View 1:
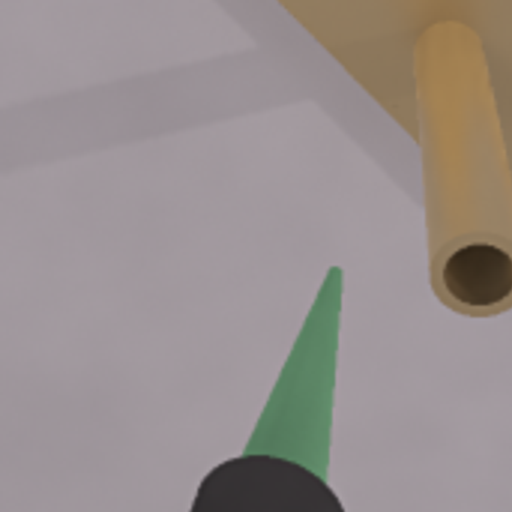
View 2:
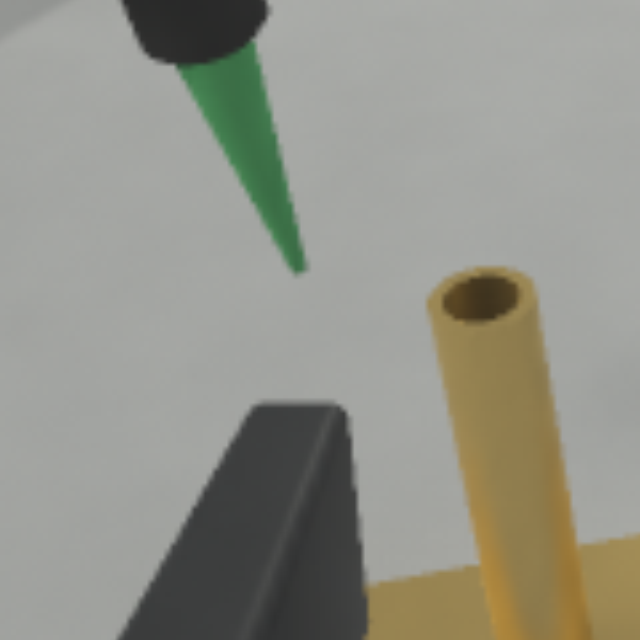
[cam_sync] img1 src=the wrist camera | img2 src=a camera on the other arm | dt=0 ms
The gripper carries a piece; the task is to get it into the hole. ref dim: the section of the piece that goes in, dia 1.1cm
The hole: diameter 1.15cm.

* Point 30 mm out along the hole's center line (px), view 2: [449, 122]
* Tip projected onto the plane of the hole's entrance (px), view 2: [322, 361]
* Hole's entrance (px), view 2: [481, 298]
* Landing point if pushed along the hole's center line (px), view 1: [339, 206]
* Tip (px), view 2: [299, 269]
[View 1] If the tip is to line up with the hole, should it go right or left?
Right
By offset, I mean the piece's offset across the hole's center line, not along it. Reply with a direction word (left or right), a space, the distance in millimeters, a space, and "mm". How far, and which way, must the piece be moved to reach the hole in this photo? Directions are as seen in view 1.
right 21 mm
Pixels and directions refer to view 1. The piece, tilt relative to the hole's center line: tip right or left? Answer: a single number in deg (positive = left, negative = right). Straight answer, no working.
-7
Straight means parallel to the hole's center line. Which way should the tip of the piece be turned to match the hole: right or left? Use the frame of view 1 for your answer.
Left
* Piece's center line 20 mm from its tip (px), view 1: [308, 375]
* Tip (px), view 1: [335, 273]
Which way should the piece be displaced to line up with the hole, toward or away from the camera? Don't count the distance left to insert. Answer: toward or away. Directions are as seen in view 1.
away
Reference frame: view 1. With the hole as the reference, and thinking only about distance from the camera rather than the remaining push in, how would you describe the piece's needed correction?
Further from the camera
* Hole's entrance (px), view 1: [479, 275]
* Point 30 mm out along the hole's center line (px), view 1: [500, 423]
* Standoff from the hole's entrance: 16 mm
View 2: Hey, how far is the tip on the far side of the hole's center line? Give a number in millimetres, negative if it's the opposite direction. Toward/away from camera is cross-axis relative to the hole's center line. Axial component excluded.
-7
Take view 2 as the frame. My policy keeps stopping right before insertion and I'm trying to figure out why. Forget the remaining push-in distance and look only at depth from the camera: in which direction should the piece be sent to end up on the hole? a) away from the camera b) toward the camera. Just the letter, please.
a
